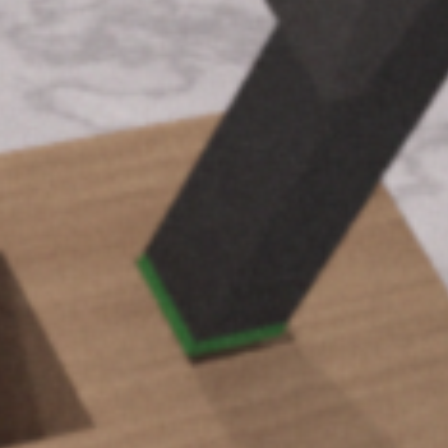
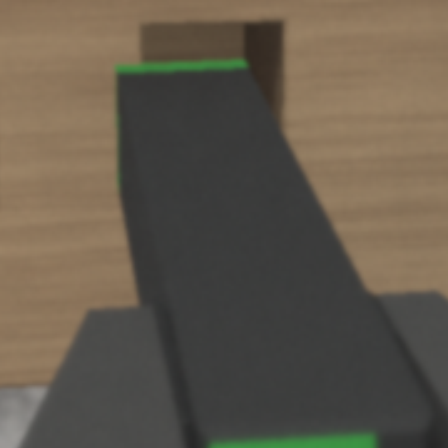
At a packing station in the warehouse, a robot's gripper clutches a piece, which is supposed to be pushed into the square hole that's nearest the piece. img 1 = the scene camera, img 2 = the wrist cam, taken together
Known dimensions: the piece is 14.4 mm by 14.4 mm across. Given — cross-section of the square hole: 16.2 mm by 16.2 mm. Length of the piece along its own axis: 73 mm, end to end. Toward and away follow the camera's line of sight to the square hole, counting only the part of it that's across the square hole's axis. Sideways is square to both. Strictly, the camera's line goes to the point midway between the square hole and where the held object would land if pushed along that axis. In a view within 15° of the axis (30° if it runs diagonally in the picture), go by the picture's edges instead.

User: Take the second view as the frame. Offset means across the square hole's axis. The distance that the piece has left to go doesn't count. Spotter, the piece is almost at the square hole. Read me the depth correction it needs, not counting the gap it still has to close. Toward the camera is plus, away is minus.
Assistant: +0.8 mm

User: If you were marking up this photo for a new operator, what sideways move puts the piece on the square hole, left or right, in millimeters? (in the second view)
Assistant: Right, 4.8 mm

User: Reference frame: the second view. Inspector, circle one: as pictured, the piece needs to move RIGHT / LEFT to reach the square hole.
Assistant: Right
